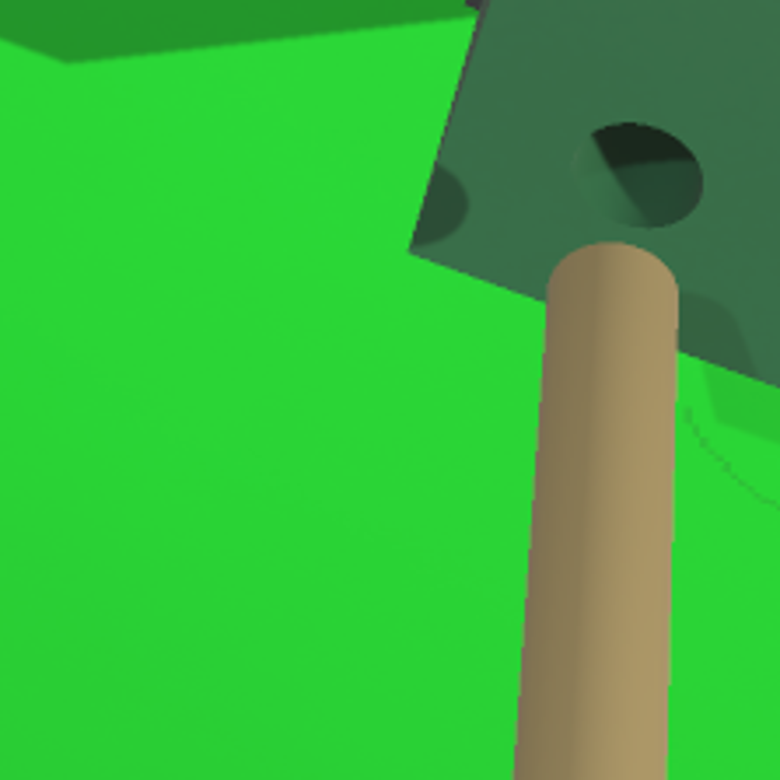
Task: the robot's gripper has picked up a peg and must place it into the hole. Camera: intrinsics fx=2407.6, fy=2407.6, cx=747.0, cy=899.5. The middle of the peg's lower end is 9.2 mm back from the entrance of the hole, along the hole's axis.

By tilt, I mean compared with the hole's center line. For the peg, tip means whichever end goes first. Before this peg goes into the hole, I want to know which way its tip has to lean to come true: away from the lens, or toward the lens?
Toward the lens

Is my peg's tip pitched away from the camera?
Yes.

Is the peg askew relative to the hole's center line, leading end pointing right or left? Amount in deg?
Left, 7°

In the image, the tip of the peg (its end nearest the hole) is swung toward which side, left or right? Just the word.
left

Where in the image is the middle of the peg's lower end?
(613, 290)

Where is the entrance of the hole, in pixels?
(637, 176)

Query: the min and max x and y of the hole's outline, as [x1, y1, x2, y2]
[572, 123, 703, 228]

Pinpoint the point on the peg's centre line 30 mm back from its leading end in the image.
(593, 702)

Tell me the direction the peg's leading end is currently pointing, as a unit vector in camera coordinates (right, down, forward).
[0.00, -0.82, 0.58]

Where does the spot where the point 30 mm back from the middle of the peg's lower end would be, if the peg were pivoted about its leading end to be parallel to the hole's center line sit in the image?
(515, 716)

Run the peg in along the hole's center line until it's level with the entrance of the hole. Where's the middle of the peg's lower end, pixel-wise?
(638, 179)
